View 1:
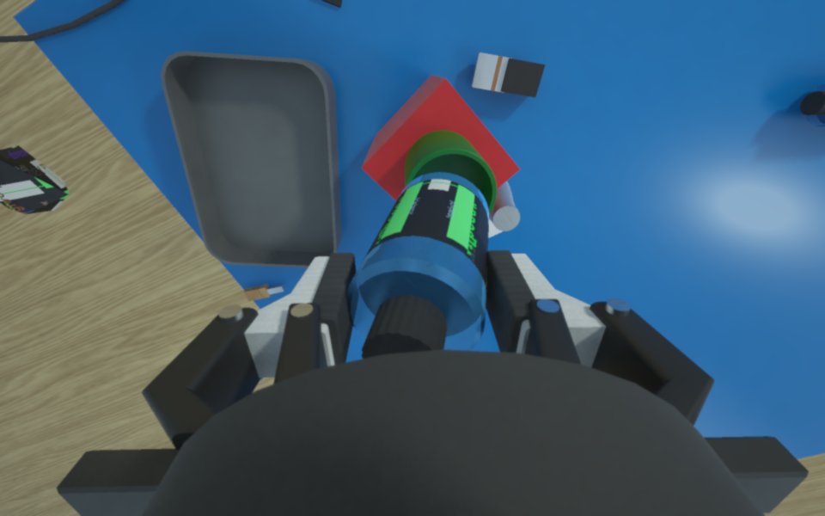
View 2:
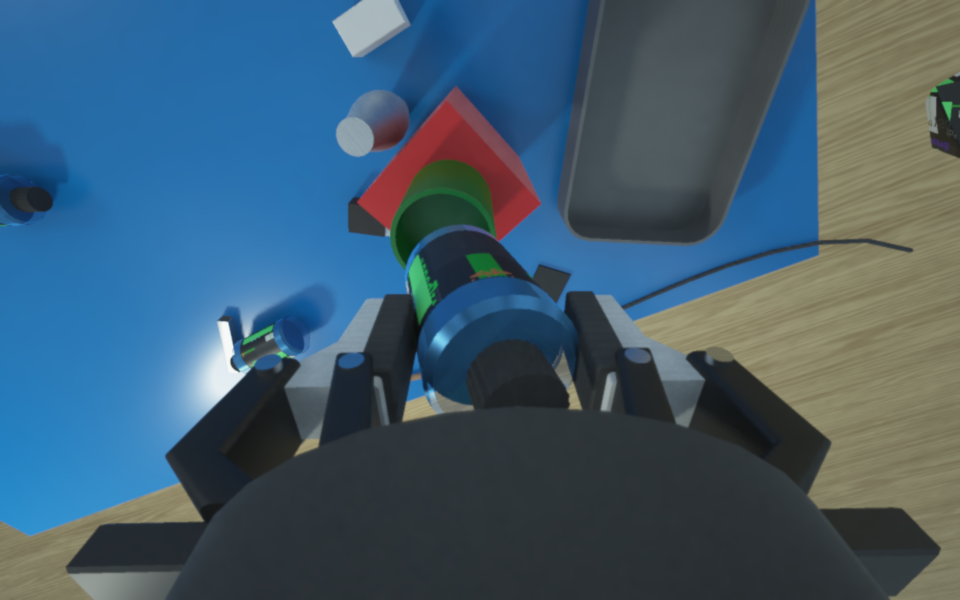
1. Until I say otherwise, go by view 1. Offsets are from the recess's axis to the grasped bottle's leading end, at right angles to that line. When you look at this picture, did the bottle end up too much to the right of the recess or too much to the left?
left

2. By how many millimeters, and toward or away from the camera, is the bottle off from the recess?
3.3 mm toward the camera.

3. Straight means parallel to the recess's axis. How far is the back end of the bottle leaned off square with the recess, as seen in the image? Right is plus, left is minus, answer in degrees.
-13°

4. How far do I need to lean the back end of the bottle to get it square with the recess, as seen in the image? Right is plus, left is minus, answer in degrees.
13°
